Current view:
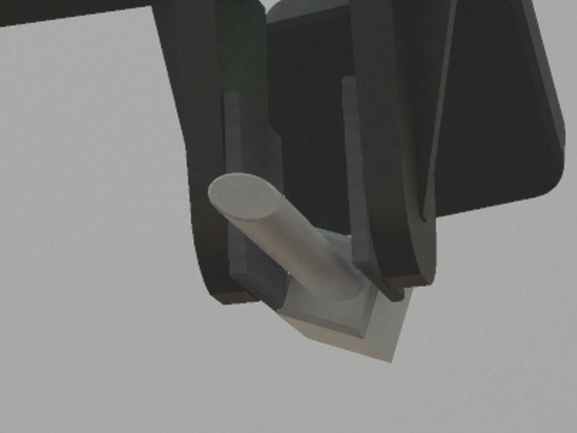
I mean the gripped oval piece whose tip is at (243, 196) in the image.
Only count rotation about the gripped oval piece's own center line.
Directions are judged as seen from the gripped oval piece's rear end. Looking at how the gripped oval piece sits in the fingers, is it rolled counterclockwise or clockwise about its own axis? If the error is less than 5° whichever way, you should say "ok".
Counterclockwise
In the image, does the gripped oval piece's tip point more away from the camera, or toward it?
Toward
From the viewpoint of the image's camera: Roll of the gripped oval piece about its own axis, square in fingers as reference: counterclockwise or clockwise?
Clockwise
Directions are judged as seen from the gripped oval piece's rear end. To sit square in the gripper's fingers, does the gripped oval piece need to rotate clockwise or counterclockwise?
Clockwise
